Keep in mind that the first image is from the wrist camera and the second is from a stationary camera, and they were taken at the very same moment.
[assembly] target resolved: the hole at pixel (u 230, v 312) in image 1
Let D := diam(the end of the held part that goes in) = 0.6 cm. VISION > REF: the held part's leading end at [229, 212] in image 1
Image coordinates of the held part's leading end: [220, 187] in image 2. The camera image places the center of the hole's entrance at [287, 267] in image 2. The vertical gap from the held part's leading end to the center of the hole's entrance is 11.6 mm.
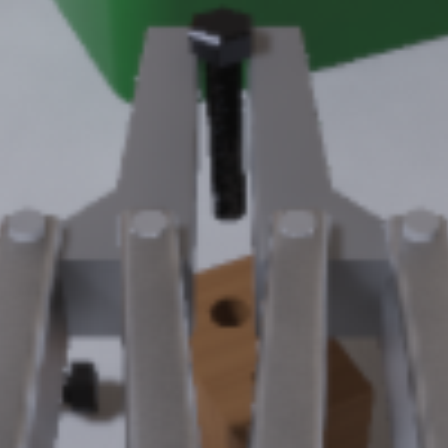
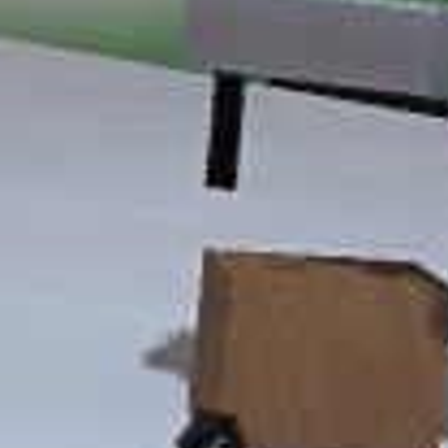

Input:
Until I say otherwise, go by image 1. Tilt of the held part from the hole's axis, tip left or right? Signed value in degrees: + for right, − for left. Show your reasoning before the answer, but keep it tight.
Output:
Tip at [229, 212]
30 mm back along its center line: [223, 64]
If it were straight, that would be at [226, 64]
The difference has a component of 3.5 px left
At about 6.44 px/mm, that's 3.5 / 6.44 = 0.5 mm
Its rear end leans asin(0.5 / 30) = 1° that way, so its tip points right
Answer: 1
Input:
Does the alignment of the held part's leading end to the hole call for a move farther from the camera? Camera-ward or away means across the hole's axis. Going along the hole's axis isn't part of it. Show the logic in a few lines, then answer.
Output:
Image 1: tip at [229, 212], hole at [230, 312]
Image 2: tip at [220, 187], hole at [287, 267]
Let g be the gap along the axis, d the offset away from image 1's camera, and s the offset to the right in image 1
s ≈ 0.2 mm
In image 1 it looks 17.1 mm out along the axis: 0.7 g + 0.71 d = 17.1
In image 2 it looks -12.4 mm across the axis (right is positive): -0.98 d + 0.18 s = -12.4
Solving: g = 11.6 mm, d = 12.7 mm
Answer: No
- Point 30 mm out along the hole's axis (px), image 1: [227, 173]
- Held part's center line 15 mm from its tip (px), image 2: [229, 96]
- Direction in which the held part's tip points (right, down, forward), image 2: [-0.10, 0.99, 0.11]
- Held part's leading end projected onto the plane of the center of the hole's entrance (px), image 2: [213, 256]
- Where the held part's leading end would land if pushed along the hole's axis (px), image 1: [230, 262]
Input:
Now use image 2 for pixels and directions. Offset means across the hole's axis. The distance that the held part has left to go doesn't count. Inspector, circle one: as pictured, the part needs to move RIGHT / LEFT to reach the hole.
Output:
Right
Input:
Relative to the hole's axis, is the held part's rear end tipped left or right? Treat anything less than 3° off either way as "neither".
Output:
neither
